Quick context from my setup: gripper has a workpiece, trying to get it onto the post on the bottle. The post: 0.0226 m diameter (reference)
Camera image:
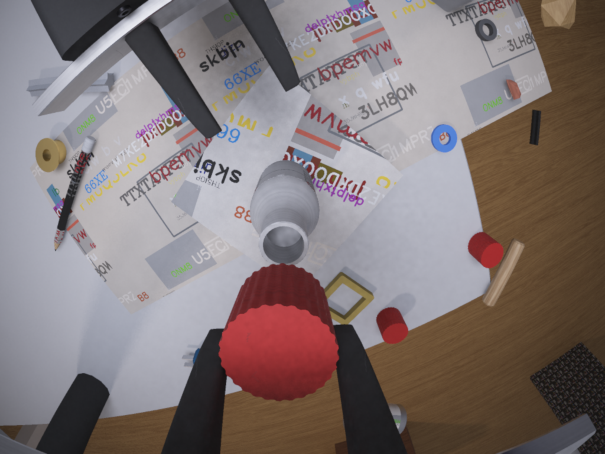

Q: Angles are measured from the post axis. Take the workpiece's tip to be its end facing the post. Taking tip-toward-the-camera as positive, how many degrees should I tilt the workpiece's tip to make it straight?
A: 10 degrees
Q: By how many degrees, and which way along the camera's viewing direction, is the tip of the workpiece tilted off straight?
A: 10° away from the camera
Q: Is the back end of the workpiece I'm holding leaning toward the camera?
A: Yes.
